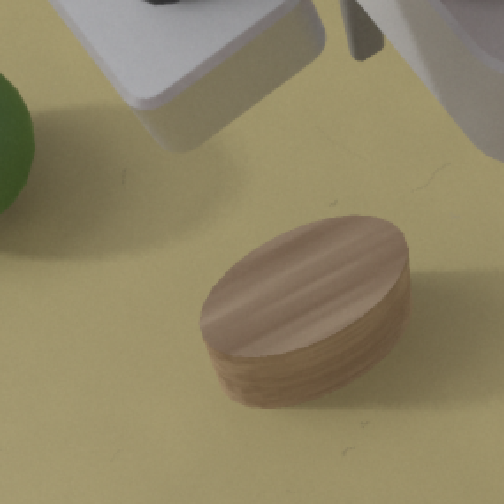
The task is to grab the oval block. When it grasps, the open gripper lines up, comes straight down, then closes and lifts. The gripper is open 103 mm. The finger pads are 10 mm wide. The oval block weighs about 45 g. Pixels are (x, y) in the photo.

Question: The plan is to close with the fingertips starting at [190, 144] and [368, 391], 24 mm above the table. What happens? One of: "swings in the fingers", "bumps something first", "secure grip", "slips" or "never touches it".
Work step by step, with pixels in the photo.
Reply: Way in: clear.
The fingers overlap it by 15 mm from their tips.
Width at the pads: 36 mm
Once gripped, the pads press on it head-on.
Weight: about 45 g
Center of mass: [310, 313], 0 mm horizontally from the middle of where it's gripped
The pads can hold that.
Answer: secure grip
